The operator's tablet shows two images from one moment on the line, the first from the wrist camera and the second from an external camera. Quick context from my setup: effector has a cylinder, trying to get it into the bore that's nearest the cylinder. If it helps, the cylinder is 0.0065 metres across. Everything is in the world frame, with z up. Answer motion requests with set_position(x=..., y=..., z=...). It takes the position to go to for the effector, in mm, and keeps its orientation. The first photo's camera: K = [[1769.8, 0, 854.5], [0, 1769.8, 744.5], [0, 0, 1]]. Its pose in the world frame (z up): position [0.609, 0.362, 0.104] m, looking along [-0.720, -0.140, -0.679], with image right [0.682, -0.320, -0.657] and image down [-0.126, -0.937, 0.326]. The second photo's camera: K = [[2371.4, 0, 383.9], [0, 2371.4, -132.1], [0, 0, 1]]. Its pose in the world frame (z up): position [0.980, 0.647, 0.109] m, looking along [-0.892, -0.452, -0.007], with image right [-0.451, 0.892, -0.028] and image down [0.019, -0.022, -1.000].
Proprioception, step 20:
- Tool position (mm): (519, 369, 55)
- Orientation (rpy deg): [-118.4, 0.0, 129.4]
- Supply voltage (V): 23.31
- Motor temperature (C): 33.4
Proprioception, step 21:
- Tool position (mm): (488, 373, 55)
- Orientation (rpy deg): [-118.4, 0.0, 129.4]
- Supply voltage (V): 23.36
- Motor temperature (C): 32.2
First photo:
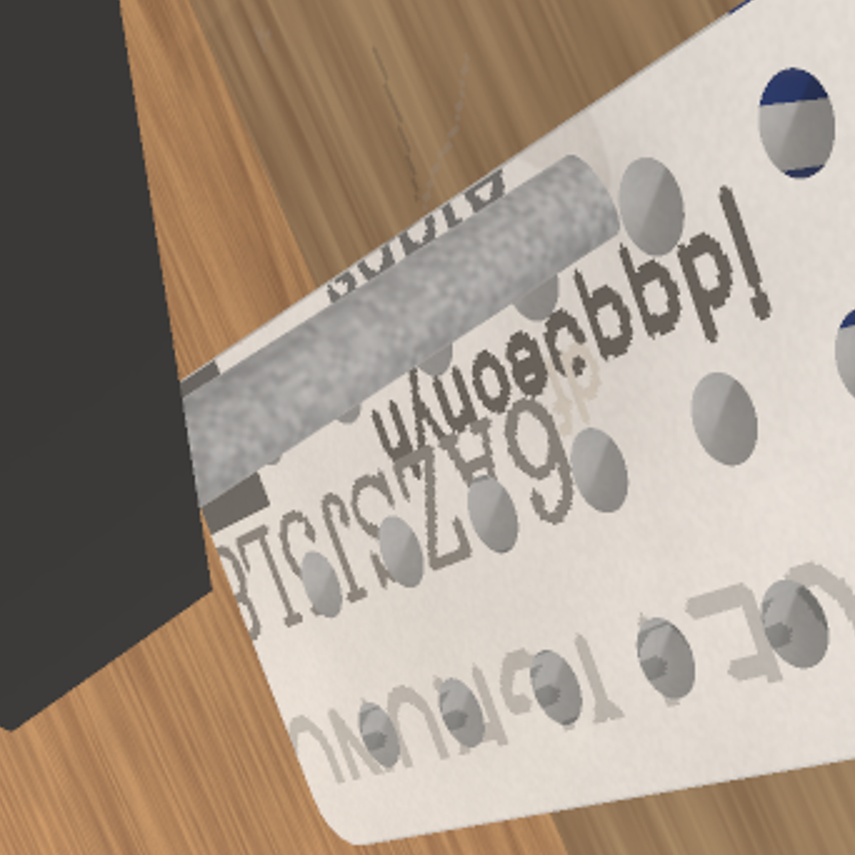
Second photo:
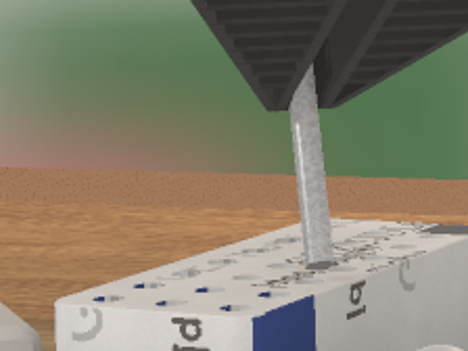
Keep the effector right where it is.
set_position(x=488, y=373, z=55)
